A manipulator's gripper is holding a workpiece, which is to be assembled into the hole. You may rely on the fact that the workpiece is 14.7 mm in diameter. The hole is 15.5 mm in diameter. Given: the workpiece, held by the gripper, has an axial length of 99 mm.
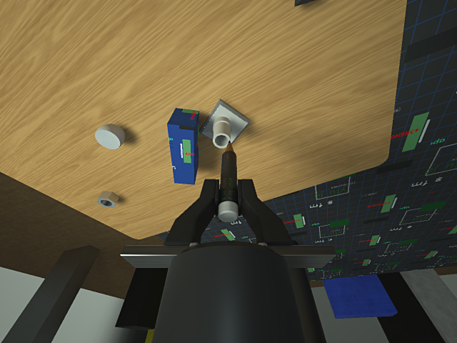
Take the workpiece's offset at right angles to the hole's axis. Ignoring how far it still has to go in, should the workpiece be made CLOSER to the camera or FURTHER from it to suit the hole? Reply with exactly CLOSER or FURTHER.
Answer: FURTHER
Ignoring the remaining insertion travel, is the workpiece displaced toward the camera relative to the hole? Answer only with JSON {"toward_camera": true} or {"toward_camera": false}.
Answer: {"toward_camera": true}
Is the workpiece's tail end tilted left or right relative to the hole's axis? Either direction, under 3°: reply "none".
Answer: none
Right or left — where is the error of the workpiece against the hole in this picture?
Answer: Right
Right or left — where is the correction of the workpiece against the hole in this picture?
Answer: Left
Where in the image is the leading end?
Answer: (229, 140)
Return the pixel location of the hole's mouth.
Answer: (221, 141)
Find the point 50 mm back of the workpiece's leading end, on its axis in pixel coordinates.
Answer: (229, 170)
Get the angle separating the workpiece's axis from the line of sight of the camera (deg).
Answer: 33°
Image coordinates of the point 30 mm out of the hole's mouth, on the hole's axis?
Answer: (220, 156)
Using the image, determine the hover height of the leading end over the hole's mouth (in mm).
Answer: 8 mm
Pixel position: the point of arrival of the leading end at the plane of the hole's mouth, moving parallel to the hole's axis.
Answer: (229, 137)
